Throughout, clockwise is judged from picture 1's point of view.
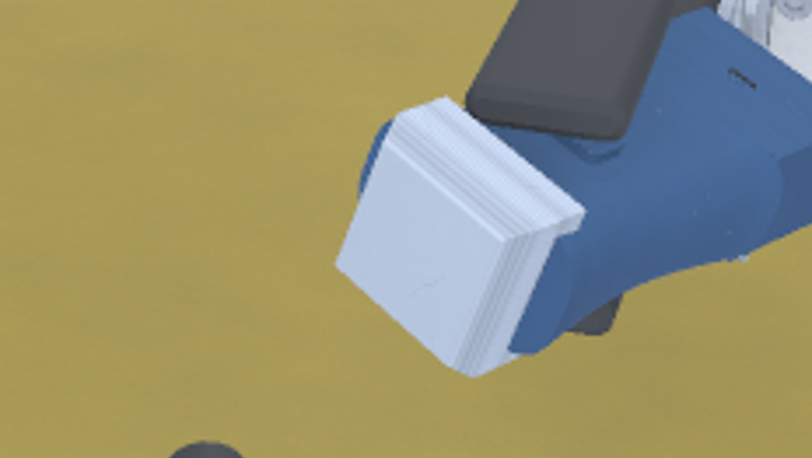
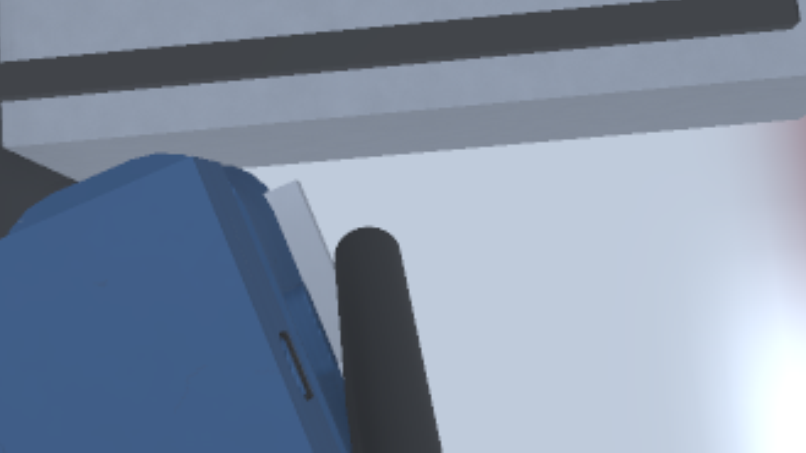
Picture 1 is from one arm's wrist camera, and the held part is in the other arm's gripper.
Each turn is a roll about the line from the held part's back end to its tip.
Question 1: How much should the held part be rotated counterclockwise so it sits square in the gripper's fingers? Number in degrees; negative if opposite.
18
